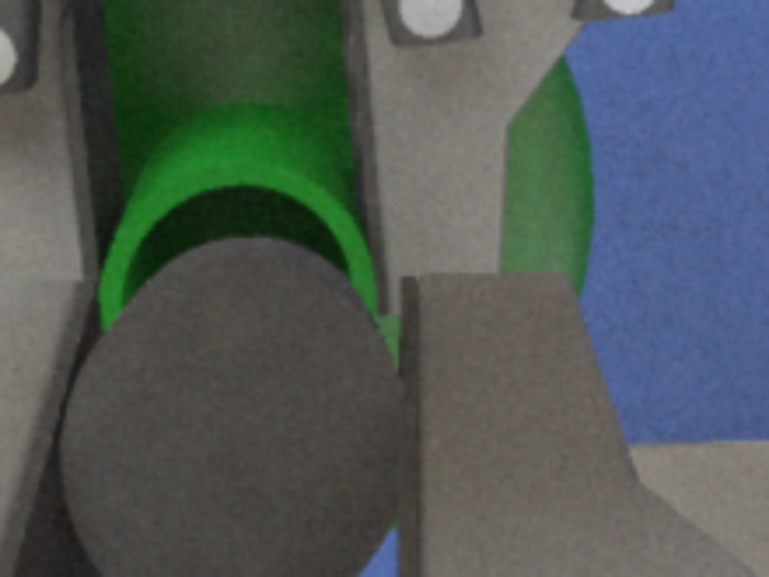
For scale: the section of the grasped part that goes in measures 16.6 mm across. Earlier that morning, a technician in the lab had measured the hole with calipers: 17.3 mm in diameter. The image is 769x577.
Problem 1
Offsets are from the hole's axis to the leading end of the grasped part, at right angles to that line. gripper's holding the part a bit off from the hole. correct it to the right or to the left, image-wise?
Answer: to the left
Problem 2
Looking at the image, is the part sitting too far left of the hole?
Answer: No
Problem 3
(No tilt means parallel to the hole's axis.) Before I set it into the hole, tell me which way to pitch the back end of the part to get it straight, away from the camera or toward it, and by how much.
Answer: Away from the camera by 7°
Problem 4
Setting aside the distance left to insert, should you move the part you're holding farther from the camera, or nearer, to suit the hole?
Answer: Farther
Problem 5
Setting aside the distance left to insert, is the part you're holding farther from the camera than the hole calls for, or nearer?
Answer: Nearer
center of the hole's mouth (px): (238, 302)
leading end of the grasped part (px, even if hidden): (252, 340)
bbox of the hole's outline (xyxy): [120, 184, 353, 421]
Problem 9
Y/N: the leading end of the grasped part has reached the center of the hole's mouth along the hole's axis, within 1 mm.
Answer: no
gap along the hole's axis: 11.2 mm
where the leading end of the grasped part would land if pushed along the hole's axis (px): (254, 286)
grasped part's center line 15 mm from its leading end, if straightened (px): (249, 435)
